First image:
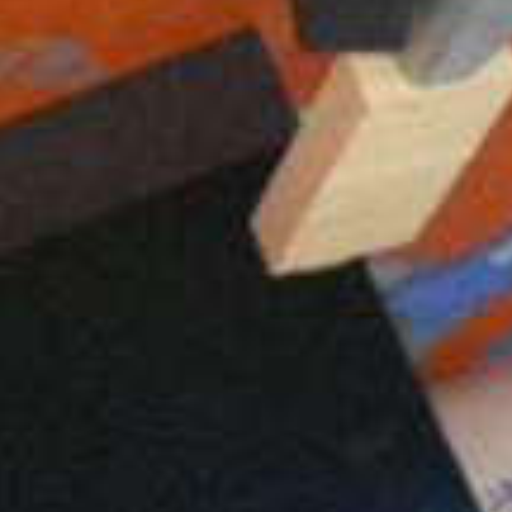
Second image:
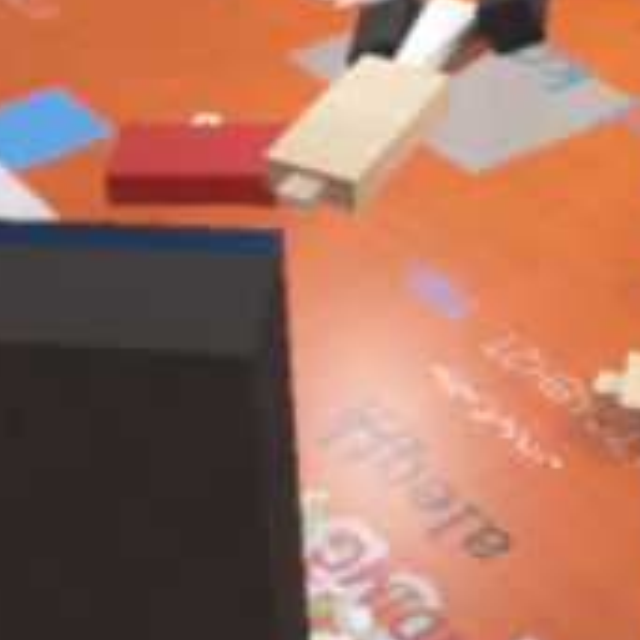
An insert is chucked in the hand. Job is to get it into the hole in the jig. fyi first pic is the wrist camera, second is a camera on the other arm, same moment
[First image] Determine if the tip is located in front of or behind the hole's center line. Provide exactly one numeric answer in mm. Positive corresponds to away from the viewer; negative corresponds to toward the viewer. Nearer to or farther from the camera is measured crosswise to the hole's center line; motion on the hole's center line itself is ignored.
2.8
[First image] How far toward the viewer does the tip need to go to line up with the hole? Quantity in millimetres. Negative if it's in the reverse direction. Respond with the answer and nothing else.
2.8
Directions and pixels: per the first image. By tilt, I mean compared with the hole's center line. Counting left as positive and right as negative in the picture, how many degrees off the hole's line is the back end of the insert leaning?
-22.0°
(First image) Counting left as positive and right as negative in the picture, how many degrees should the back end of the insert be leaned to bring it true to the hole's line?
22.0°
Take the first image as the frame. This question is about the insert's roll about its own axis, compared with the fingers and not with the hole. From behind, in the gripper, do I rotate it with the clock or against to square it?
with
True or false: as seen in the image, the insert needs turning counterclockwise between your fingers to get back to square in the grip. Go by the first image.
False
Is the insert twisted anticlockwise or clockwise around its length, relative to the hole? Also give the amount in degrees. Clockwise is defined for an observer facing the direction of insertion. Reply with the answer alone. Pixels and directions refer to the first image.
clockwise, 0.1°
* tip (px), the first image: (318, 255)
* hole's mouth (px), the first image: (367, 441)
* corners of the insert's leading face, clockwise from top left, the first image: (289, 249), (337, 238), (346, 260), (298, 272)
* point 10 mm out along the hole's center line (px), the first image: (361, 415)
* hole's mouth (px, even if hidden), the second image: (222, 414)
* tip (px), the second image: (292, 202)
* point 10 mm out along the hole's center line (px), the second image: (237, 364)
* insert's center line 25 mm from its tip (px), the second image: (372, 118)
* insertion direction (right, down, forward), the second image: [-0.12, 0.67, -0.73]
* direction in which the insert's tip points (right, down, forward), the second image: [-0.47, 0.66, -0.59]
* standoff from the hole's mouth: 52.7 mm
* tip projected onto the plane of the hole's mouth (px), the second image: (224, 431)
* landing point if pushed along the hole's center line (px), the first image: (358, 422)
